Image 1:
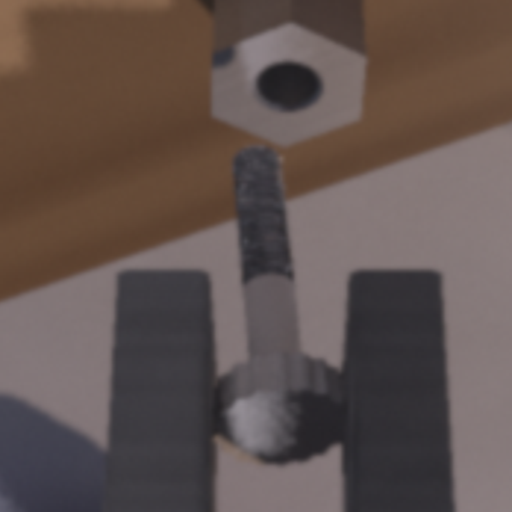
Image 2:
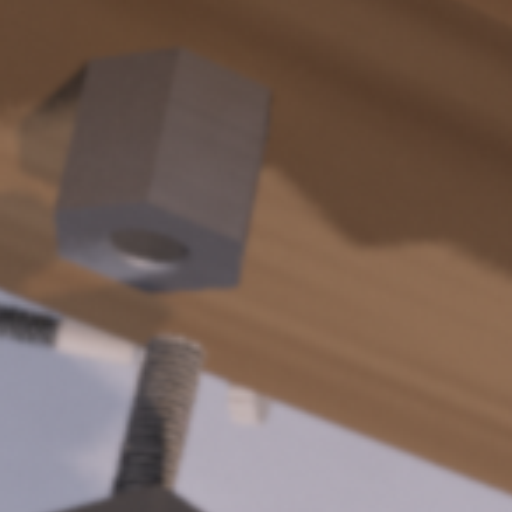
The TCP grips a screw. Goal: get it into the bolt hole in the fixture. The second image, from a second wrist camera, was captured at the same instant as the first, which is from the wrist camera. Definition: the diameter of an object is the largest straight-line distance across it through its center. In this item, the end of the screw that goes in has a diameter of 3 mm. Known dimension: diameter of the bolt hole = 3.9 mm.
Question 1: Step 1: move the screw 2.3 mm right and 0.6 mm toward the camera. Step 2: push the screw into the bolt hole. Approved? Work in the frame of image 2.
No. That move goes the wrong way. Tilt the screw's tail end 5° away from the camera, pivoting on its tip. Move the screw 2.3 mm left and 0.6 mm toward the camera. Then guide it straight in.

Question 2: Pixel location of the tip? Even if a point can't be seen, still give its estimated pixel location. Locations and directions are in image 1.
(256, 160)

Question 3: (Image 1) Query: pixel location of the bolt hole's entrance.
(287, 87)

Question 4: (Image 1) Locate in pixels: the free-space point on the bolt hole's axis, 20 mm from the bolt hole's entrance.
(289, 362)

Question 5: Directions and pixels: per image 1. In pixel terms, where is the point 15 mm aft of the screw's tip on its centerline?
(277, 375)

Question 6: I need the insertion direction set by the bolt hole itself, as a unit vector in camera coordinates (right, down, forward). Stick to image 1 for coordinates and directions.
[0.00, -0.65, 0.76]

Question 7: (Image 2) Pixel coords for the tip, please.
(176, 348)

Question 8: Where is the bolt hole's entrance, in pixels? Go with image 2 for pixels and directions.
(147, 249)

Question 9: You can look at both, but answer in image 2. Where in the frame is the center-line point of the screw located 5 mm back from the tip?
(154, 441)

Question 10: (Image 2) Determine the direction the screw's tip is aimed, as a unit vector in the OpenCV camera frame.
[0.23, -0.82, 0.53]

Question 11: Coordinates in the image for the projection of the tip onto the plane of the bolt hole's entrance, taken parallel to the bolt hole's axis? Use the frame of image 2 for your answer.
(193, 264)

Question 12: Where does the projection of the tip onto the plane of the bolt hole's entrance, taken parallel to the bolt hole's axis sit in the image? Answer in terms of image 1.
(256, 104)
